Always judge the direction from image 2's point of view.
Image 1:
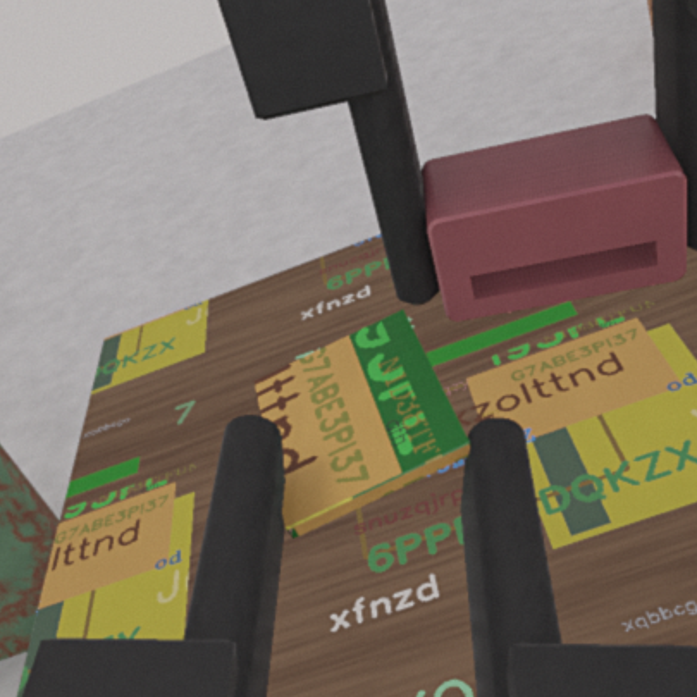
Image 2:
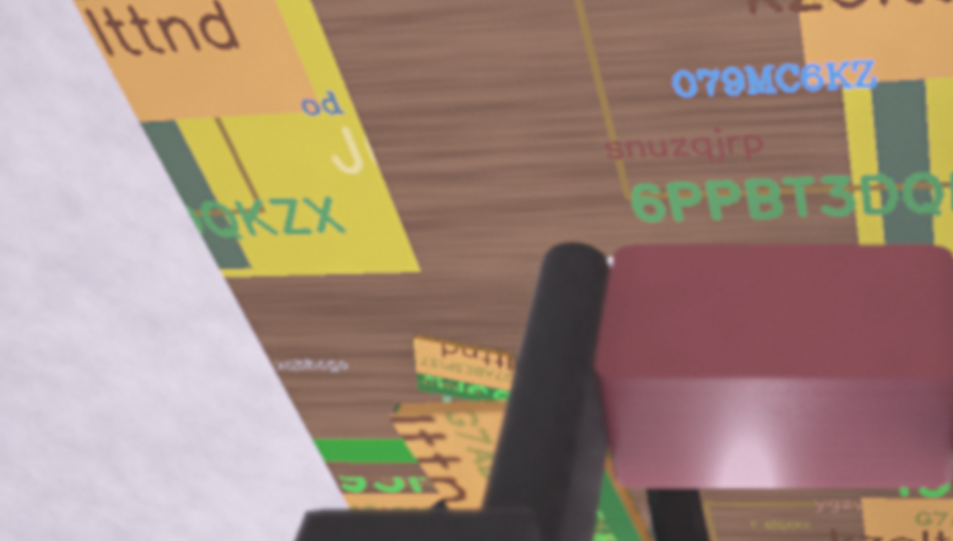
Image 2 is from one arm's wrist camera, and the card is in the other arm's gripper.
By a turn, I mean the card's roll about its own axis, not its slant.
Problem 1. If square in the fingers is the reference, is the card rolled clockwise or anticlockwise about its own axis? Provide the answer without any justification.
Clockwise
